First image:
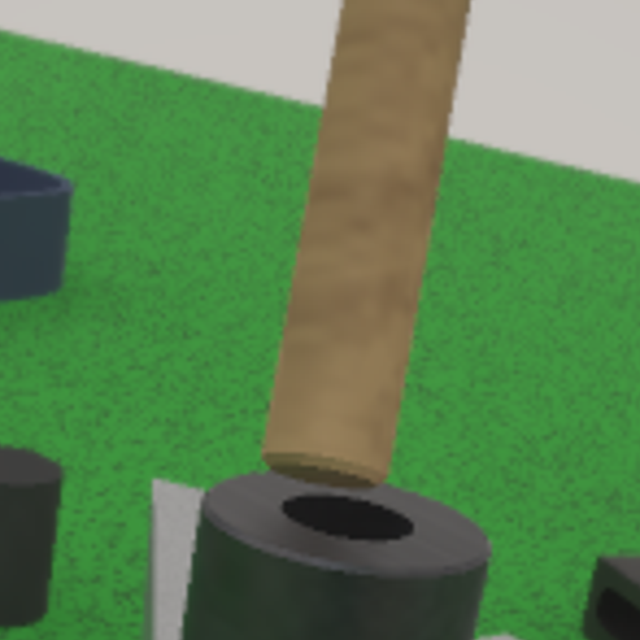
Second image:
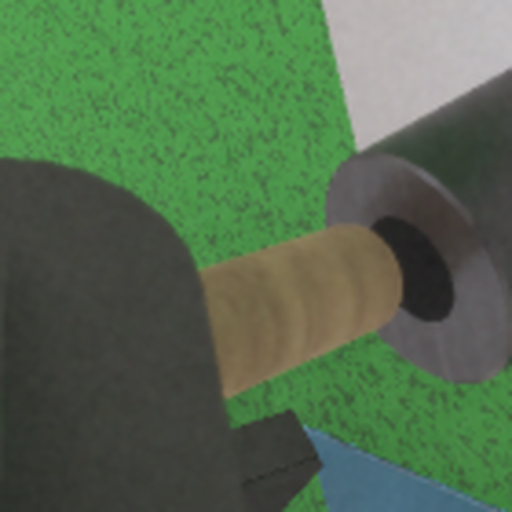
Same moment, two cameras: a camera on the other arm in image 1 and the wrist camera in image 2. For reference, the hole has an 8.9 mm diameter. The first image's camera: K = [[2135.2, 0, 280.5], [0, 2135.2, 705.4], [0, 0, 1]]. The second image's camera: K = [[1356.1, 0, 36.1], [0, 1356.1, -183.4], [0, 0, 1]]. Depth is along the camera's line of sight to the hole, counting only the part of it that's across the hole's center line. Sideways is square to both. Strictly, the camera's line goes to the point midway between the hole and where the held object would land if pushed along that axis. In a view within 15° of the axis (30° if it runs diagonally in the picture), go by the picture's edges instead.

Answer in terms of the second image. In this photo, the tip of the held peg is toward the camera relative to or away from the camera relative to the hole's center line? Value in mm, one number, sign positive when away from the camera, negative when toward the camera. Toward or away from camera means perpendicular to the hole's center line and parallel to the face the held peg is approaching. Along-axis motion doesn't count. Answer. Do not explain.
+2.3
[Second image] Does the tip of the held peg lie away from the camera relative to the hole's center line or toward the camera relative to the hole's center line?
away
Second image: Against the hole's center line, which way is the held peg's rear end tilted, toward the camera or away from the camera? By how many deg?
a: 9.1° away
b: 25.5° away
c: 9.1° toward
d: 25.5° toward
d
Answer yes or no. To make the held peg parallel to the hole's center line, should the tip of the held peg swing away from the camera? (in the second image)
no
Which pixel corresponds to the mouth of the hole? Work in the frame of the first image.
(347, 517)
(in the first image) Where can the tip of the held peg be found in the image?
(322, 476)
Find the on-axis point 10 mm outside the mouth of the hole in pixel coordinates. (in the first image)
(373, 370)
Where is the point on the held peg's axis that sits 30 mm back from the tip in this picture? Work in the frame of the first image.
(401, 27)
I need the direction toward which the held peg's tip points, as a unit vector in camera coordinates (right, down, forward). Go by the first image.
[-0.17, 0.98, -0.05]
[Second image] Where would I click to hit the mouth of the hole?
(409, 269)
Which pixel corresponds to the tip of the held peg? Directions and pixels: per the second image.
(357, 275)
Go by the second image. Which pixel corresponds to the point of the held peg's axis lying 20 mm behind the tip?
(223, 328)
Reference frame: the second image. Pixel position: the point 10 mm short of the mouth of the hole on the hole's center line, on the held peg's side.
(321, 325)
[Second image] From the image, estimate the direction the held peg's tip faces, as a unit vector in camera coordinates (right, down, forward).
[0.65, 0.07, 0.76]
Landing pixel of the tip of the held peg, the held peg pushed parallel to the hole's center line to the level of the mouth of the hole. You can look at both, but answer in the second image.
(383, 259)
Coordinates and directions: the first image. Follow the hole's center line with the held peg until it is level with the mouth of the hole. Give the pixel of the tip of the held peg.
(315, 520)
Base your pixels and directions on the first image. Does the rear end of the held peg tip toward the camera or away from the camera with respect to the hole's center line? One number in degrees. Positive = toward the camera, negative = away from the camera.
-25.9
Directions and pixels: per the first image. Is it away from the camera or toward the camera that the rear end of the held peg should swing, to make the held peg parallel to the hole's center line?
toward
